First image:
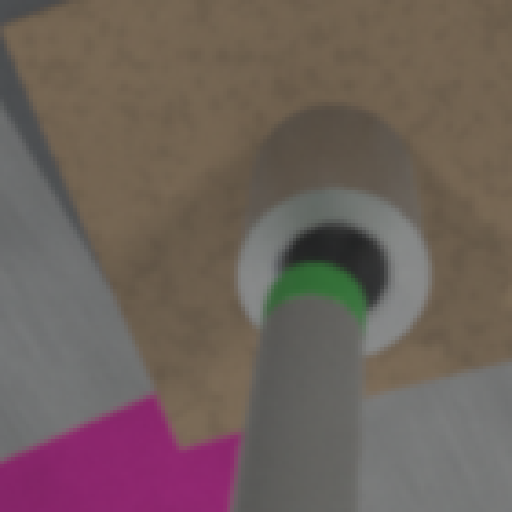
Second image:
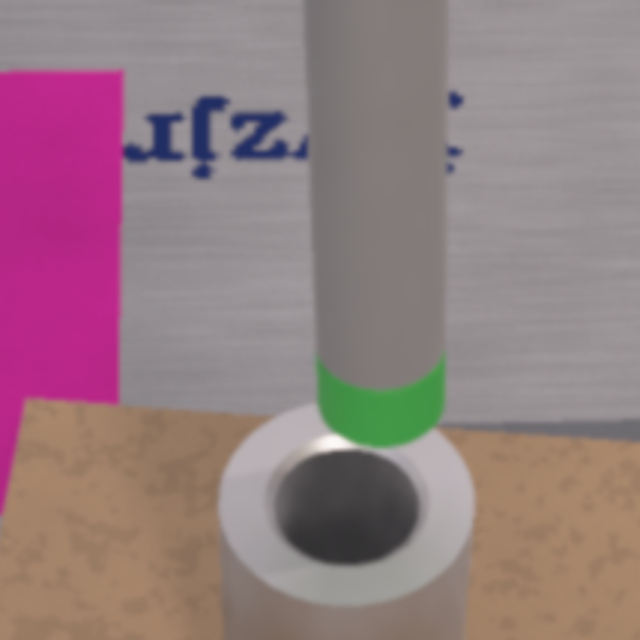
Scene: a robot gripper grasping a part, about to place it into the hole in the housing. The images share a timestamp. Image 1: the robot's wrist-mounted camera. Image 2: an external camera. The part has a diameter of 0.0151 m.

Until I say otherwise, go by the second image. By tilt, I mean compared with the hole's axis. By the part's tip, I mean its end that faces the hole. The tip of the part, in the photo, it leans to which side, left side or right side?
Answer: right
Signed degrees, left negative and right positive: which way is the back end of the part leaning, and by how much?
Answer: -2°
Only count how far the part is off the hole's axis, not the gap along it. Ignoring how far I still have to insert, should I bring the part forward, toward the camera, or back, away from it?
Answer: I should bring it forward.
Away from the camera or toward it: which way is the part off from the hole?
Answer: away
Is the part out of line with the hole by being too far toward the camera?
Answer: No
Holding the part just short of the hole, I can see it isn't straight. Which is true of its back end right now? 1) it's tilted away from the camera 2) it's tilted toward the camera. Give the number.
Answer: 1
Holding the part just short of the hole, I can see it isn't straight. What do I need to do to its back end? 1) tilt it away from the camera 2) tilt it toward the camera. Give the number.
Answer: 2
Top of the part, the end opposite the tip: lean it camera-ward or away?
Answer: Camera-ward
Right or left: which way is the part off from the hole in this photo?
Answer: It's off to the right.
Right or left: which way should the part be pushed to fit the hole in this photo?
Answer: It should be pushed to the left.
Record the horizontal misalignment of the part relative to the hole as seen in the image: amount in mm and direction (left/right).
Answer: 3.8 mm right
